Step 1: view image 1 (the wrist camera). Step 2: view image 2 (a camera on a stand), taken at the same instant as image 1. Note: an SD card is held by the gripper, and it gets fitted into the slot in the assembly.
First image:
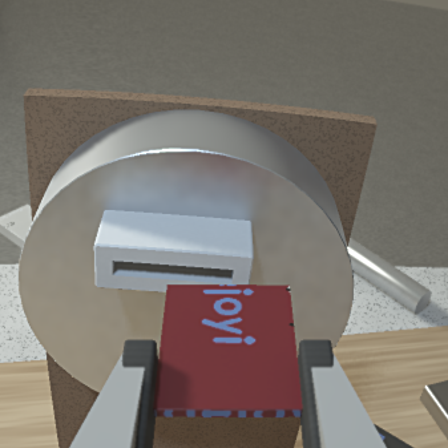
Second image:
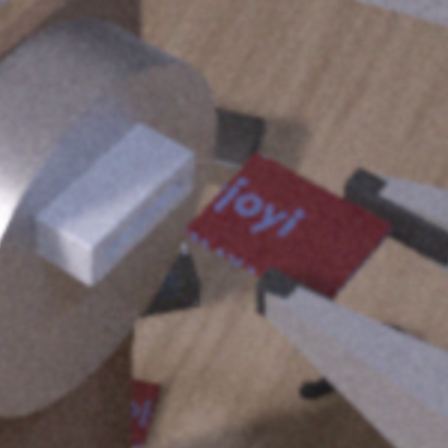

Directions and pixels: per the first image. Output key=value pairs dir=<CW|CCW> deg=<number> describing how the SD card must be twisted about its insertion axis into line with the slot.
dir=CW deg=6
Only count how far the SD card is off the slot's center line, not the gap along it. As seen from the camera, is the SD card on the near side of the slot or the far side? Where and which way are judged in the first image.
near
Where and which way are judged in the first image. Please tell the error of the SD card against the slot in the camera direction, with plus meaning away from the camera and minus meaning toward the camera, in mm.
-4.6 mm
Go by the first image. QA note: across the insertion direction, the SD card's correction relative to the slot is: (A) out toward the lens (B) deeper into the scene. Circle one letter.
B
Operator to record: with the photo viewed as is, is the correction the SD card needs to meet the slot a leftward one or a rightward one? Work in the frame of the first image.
Leftward
